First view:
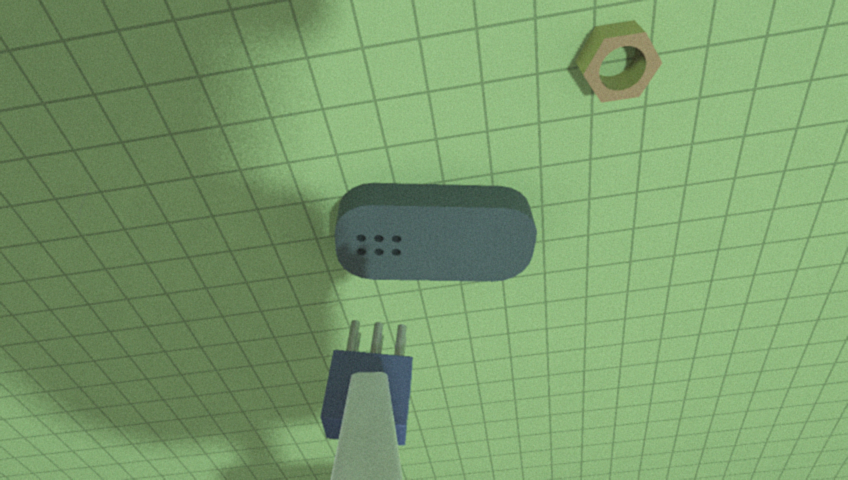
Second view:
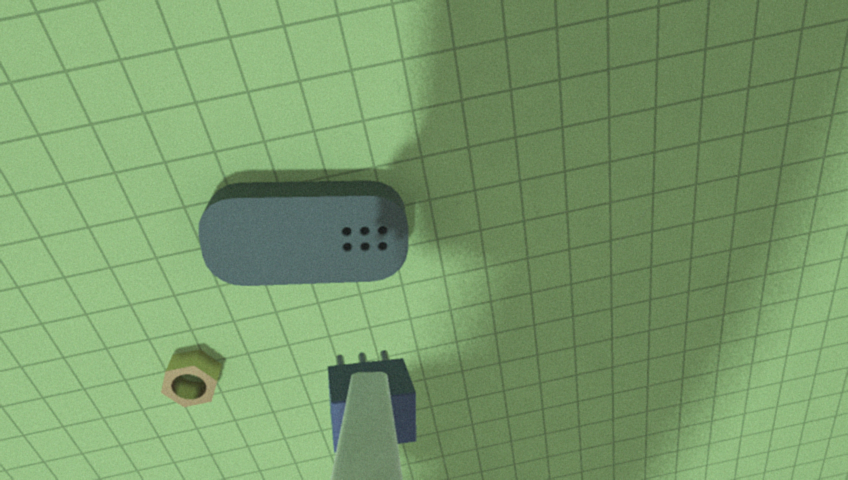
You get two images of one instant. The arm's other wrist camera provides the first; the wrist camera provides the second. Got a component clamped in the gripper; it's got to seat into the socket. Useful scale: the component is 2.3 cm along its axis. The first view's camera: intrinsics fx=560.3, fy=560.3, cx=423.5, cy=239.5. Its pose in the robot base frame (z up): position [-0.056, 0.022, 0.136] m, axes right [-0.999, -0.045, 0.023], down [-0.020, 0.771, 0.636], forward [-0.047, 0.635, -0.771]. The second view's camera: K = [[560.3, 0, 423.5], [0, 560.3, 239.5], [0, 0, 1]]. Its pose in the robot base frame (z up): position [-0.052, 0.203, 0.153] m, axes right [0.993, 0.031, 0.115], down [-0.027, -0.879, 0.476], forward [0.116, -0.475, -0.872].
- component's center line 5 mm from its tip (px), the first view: (376, 350)
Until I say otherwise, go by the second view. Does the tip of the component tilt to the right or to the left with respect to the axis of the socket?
left
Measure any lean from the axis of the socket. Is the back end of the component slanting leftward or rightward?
It slants rightward.
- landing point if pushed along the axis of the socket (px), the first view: (384, 216)
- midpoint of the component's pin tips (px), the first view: (379, 330)
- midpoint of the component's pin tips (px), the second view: (362, 366)
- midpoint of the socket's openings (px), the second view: (365, 239)
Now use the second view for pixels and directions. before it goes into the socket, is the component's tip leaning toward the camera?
no
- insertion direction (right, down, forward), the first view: [-0.02, -0.64, 0.77]
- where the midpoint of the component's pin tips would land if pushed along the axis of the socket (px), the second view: (359, 271)
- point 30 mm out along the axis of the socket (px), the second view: (367, 298)
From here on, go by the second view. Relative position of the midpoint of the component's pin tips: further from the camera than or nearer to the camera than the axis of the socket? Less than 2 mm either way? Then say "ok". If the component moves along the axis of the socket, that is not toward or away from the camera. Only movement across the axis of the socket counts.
further
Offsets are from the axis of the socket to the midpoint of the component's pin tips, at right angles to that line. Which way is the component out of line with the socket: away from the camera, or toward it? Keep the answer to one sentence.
It is out of line away from the camera.
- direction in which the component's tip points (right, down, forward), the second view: [-0.21, -0.27, 0.94]
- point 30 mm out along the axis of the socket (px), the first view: (374, 323)
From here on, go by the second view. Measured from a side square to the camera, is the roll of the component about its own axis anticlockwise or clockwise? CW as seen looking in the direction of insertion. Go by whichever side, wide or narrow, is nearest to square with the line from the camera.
clockwise
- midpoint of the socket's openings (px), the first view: (378, 246)
